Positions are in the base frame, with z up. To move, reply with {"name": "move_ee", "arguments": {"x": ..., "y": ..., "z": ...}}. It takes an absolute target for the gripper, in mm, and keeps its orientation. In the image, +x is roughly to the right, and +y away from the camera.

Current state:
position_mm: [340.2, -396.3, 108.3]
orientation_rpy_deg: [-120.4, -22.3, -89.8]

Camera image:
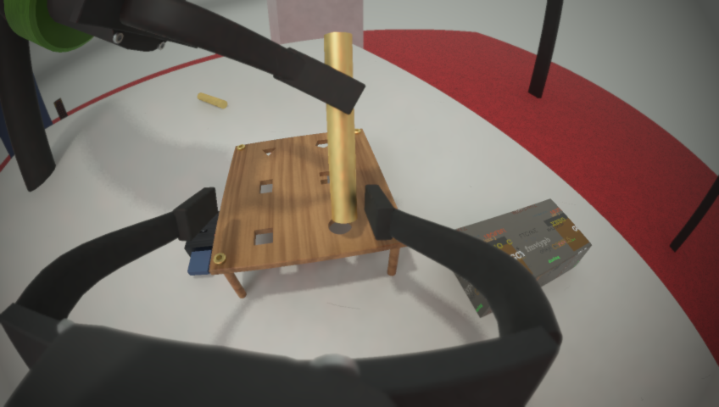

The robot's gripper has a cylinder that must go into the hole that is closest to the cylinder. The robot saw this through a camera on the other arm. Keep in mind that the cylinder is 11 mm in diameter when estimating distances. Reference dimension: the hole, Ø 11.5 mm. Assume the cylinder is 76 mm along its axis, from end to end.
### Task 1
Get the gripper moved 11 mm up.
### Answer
{"name": "move_ee", "arguments": {"x": 340.2, "y": -396.3, "z": 119.3}}
